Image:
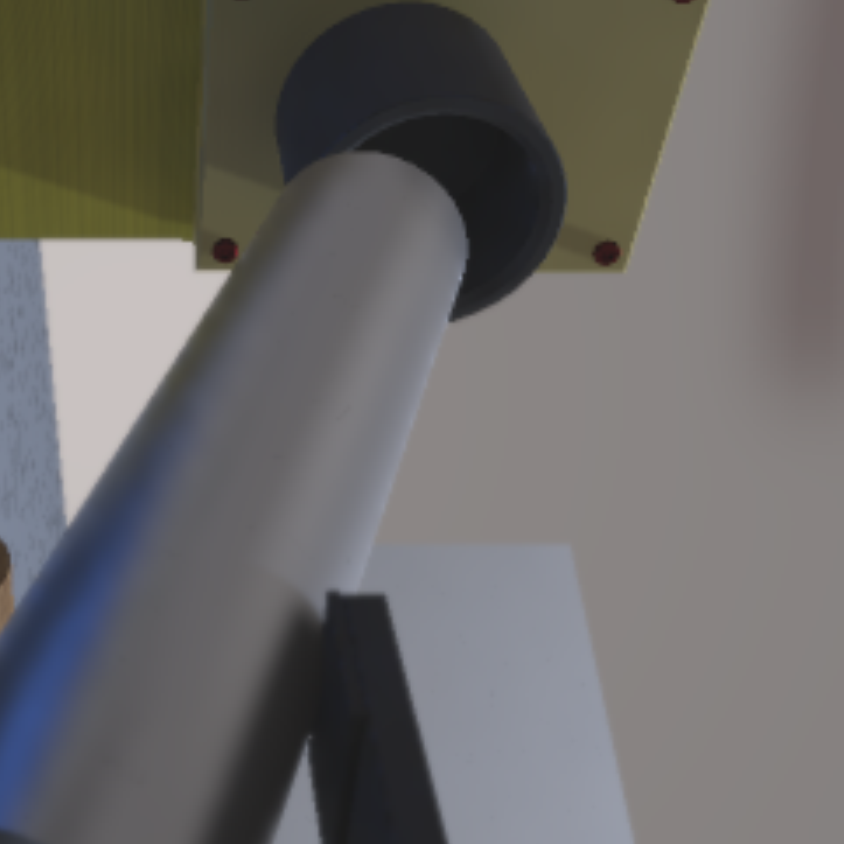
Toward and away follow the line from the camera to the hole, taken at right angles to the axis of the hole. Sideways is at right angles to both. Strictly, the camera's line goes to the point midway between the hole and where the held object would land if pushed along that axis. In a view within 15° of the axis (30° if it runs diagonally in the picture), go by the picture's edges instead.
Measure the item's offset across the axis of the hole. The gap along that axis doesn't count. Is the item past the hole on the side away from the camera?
No
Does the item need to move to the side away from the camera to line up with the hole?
Yes
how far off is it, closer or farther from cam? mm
closer, 6.3 mm
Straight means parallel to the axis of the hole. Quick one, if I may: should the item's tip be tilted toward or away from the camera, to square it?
Toward
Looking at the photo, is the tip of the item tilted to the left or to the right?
To the right.
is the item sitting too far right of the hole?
no
